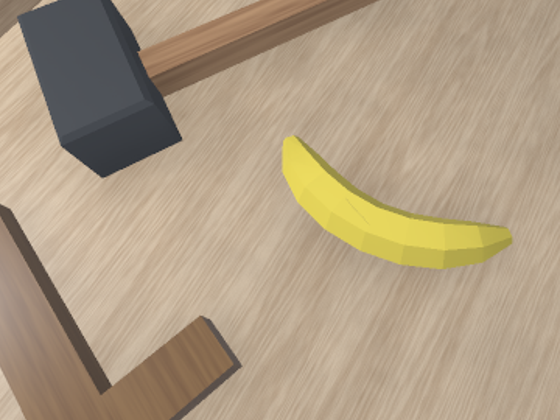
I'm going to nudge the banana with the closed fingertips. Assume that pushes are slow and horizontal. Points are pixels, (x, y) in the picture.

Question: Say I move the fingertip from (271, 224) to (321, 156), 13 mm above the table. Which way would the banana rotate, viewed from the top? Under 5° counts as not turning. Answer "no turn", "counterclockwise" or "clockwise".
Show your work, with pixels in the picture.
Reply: In the picture, it goes mostly up.
The center of mass is at (377, 215).
The push's line passes left of the center of mass.
Pushing up, left of the center of mass, turns it clockwise.
Answer: clockwise
